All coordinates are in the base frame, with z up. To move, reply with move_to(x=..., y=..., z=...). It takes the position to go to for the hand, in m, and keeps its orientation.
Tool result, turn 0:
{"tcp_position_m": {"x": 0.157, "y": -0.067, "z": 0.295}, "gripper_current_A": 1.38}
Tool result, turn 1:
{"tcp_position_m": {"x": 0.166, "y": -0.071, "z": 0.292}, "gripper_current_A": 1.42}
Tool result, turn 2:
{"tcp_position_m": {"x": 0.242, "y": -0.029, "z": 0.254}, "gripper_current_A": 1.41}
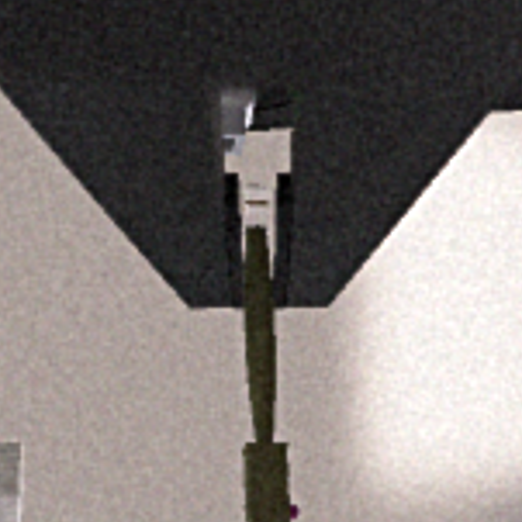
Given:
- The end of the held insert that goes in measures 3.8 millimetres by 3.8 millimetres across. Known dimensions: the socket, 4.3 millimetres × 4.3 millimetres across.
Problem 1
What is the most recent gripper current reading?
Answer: 1.41 A
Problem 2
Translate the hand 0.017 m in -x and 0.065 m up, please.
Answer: move_to(x=0.225, y=-0.029, z=0.319)
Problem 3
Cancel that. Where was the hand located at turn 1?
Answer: {"x": 0.166, "y": -0.071, "z": 0.292}
